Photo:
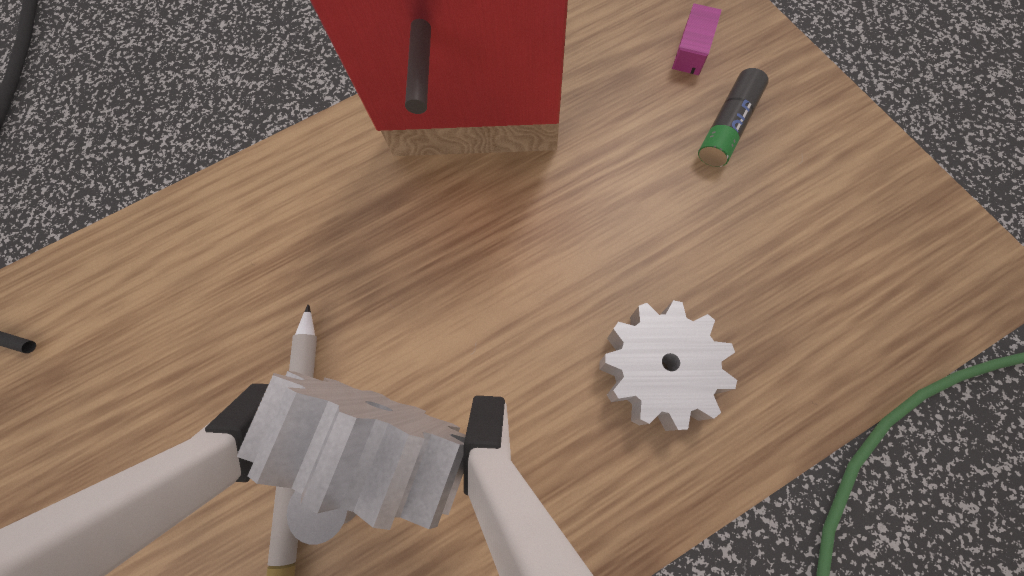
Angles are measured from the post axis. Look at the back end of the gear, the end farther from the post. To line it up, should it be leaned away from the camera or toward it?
Toward it
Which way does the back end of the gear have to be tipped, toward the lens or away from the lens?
Toward the lens
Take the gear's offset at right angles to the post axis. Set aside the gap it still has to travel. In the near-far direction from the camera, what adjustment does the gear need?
Move it farther from the camera.
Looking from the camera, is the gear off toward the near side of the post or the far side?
Near side
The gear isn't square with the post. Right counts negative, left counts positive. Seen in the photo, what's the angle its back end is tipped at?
18°
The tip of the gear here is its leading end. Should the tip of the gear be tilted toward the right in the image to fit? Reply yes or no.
no
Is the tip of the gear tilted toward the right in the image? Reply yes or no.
yes
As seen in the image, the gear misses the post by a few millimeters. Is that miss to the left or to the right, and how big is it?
To the left, 4.4 mm
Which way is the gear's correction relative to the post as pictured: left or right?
Right
